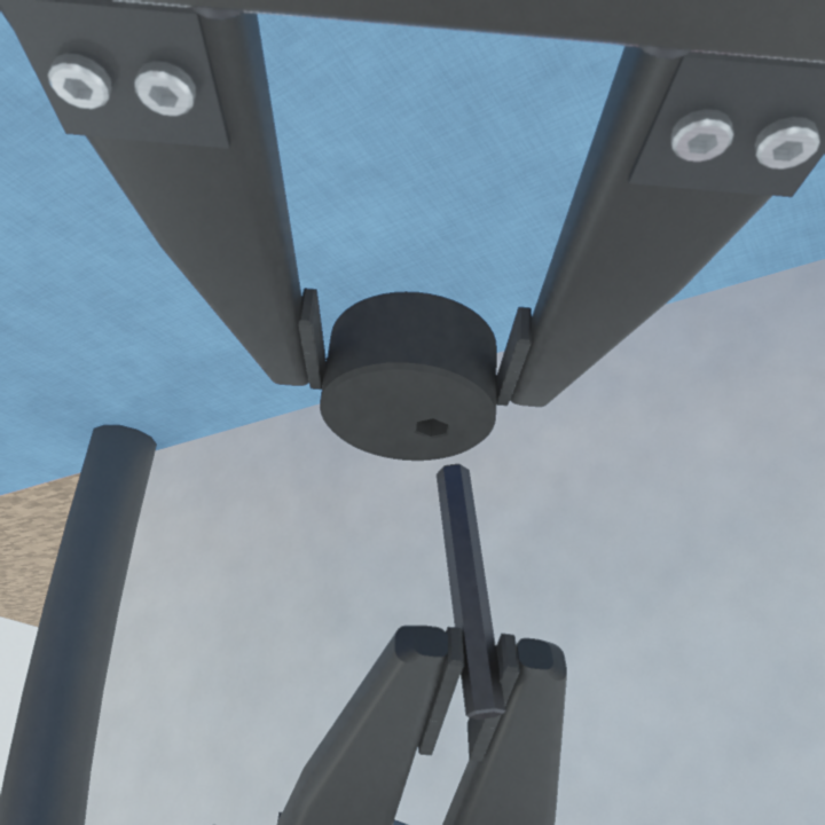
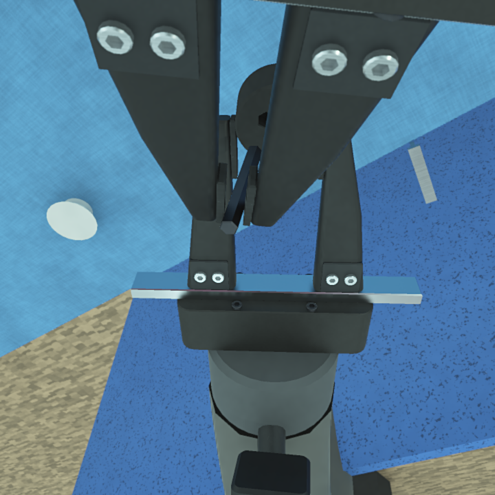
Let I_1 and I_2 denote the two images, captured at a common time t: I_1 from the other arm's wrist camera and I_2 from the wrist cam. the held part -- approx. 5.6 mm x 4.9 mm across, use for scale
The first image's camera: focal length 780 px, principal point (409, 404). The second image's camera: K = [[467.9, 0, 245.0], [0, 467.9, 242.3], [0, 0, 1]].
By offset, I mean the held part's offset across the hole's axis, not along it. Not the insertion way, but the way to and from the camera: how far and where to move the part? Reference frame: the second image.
5 mm closer to the camera

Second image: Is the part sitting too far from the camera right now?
Yes

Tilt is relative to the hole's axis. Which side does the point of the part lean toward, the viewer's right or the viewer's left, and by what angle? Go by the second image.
The viewer's right, 9°

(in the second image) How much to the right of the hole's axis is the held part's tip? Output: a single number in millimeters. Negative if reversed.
-3

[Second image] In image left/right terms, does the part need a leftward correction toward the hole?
No

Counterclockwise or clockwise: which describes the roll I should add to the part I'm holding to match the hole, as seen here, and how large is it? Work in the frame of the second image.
Counterclockwise, 20°.

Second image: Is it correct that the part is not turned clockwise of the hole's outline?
No
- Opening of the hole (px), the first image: (431, 429)
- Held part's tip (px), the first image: (452, 470)
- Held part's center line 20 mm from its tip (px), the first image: (468, 586)
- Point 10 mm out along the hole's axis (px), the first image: (428, 478)
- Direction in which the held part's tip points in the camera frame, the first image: [-0.09, -0.84, 0.54]
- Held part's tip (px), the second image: (254, 151)
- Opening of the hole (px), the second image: (266, 120)
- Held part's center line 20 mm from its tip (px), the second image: (242, 187)
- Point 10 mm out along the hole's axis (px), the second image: (265, 136)
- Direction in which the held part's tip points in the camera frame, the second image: [0.21, -0.70, 0.68]
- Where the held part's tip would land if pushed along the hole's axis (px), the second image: (255, 133)
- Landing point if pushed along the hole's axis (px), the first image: (455, 414)
